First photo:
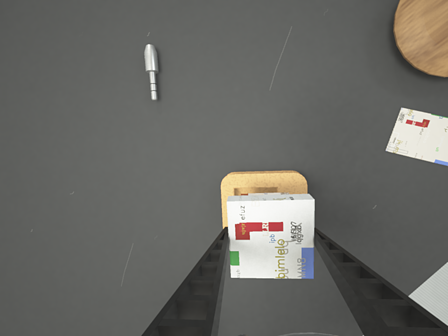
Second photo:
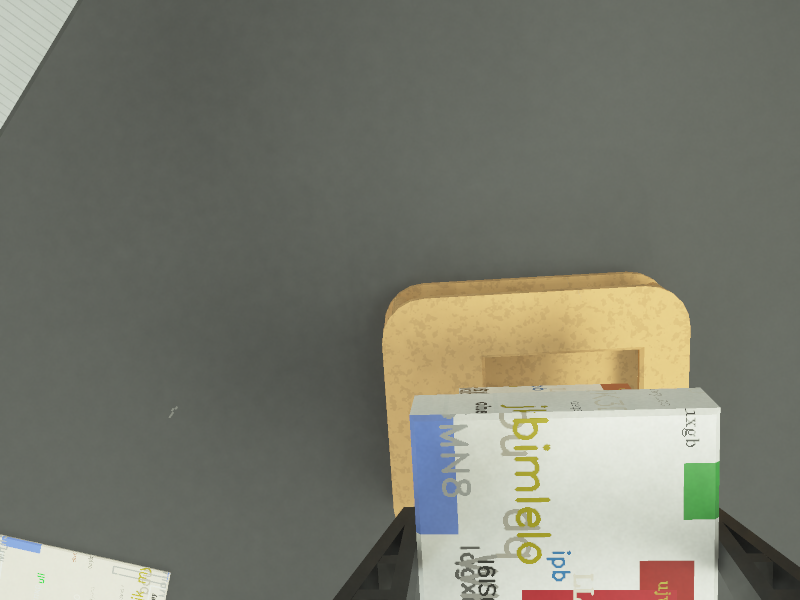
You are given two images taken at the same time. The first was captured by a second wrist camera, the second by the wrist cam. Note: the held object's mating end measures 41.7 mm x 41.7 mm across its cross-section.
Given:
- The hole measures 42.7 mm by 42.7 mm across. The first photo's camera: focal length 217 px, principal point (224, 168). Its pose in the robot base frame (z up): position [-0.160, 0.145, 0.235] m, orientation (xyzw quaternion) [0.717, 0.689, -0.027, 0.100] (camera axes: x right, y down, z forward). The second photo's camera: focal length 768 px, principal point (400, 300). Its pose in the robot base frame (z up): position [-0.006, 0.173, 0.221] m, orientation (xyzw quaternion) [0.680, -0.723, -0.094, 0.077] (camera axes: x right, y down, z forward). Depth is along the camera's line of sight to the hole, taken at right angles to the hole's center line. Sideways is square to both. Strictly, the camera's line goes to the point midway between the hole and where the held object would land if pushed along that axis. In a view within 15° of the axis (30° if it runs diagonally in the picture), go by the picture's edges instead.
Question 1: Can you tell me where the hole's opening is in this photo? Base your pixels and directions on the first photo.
(255, 208)
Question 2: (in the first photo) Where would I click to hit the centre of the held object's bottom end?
(264, 214)
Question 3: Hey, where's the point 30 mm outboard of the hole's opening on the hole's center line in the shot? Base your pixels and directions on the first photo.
(254, 219)
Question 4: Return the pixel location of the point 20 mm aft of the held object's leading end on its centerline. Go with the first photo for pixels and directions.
(266, 224)
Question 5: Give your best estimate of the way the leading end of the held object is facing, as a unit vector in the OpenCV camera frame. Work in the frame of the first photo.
[0.10, -0.18, 0.98]
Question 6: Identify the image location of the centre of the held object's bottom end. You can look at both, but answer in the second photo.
(544, 462)
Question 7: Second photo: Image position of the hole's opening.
(563, 426)
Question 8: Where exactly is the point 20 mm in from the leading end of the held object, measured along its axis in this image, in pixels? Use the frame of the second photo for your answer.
(551, 495)
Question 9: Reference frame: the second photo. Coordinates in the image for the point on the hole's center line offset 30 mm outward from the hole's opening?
(586, 475)
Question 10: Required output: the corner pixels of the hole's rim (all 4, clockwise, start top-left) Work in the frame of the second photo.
(485, 358), (640, 350), (638, 491), (490, 498)
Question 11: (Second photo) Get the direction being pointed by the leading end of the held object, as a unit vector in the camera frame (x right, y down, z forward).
[0.10, -0.18, 0.98]
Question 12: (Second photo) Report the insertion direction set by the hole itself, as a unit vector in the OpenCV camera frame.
[0.02, -0.24, 0.97]
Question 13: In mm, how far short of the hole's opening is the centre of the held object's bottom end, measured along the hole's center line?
20 mm
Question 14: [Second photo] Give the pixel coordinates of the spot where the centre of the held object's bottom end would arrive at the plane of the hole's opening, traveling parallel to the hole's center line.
(532, 430)
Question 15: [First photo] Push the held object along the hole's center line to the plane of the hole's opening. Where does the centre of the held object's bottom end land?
(264, 208)
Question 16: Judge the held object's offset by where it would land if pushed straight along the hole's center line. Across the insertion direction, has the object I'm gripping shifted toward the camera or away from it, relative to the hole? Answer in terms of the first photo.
It has shifted toward the camera.
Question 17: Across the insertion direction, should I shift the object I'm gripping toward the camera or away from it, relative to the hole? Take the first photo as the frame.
I should shift it away from the camera.
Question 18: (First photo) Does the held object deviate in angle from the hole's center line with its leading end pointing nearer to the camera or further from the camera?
nearer
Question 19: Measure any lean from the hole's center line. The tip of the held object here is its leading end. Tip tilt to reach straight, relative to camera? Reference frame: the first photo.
3.8° away from the camera.
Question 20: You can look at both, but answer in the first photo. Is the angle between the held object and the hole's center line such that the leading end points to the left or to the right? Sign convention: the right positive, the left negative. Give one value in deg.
-4.7
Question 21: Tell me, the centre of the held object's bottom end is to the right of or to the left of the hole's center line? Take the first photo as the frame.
right
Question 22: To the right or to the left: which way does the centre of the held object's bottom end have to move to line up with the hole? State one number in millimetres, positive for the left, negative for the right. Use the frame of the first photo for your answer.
9
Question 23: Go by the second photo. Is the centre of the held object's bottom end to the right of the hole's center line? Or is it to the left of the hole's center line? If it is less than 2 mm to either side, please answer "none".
left
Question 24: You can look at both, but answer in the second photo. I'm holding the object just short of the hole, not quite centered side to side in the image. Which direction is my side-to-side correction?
Rightward.
